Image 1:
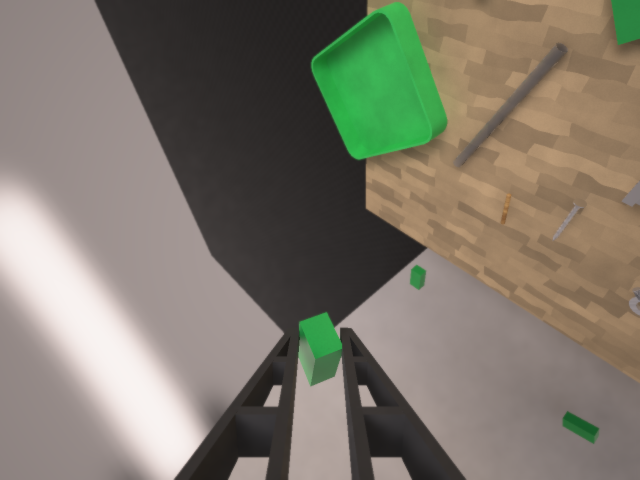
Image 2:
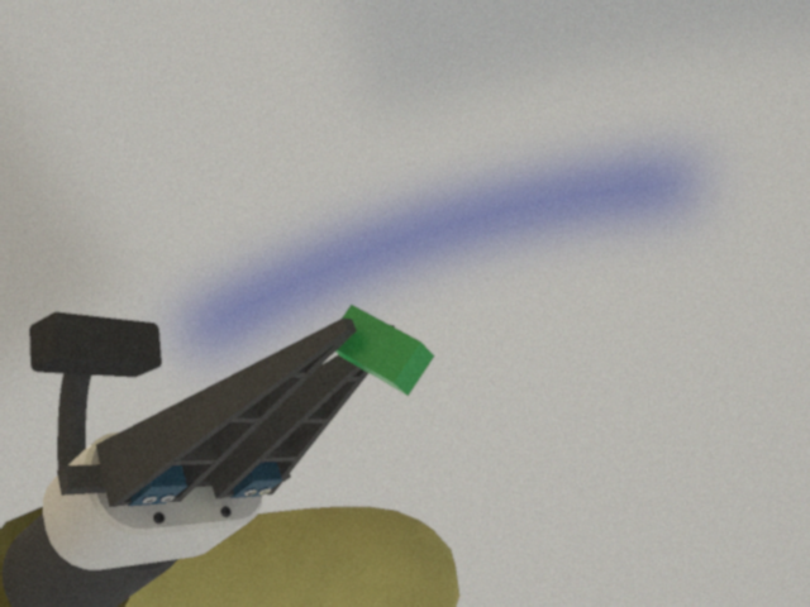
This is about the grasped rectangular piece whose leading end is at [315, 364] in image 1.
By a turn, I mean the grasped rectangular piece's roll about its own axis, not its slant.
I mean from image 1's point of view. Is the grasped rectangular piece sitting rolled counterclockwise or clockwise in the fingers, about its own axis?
counterclockwise

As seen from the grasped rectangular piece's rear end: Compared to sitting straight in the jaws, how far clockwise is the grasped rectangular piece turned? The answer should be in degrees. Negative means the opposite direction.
-23

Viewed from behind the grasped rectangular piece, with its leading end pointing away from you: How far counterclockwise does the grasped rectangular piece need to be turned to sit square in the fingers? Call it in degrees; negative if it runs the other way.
-23

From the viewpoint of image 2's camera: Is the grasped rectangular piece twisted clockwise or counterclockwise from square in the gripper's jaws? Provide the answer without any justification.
clockwise
